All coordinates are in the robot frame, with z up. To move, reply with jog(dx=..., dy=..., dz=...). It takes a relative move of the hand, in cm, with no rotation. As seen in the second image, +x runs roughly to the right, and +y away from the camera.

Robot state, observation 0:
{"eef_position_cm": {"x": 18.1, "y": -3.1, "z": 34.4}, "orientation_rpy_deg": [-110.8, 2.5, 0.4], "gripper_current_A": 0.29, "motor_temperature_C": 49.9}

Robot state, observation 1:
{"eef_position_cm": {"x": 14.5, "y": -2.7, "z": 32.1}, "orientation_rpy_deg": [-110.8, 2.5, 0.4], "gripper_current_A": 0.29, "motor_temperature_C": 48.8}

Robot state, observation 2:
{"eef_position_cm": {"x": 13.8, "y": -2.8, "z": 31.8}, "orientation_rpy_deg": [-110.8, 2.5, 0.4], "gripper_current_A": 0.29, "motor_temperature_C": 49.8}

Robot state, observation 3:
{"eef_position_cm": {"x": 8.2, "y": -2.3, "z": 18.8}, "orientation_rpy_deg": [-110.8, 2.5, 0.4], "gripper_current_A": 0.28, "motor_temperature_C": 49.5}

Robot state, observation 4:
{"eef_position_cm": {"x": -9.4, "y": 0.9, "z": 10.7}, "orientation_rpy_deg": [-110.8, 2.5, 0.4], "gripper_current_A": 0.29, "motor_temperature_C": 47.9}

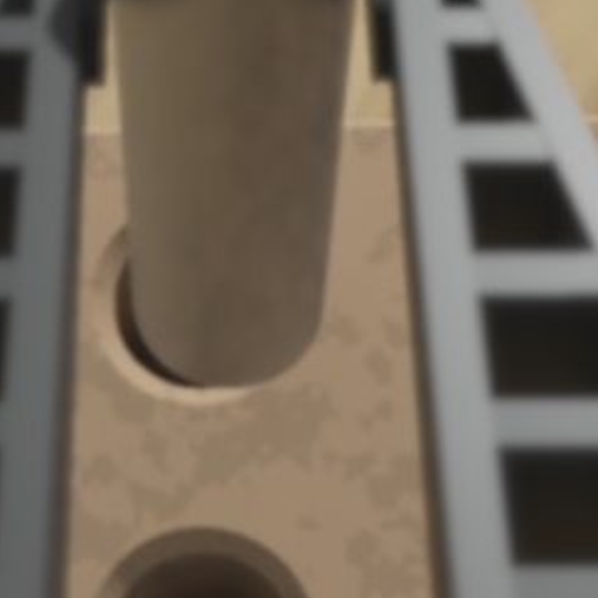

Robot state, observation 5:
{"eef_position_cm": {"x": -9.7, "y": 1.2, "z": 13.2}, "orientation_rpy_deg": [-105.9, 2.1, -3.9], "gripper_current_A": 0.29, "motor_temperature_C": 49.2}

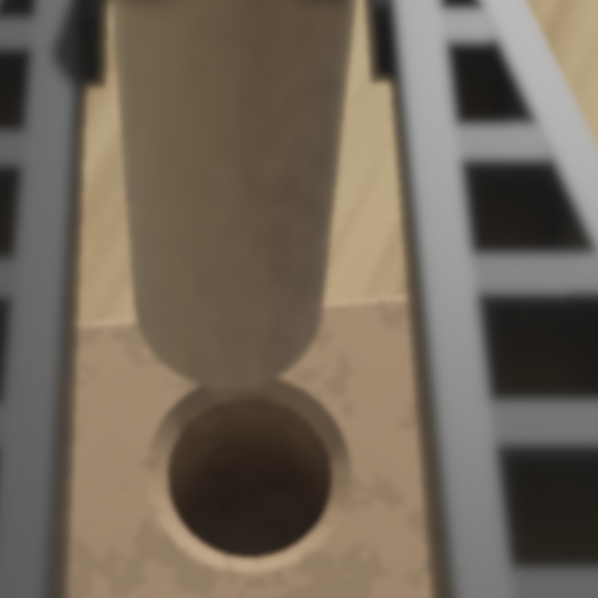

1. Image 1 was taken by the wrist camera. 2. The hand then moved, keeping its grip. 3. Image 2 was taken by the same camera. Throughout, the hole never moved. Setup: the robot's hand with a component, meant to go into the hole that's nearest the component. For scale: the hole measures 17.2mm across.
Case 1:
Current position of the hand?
{"x": -9.7, "y": 1.2, "z": 13.2}
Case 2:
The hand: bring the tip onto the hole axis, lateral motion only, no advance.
jog(dx=0.0, dy=-0.2, dz=0.0)
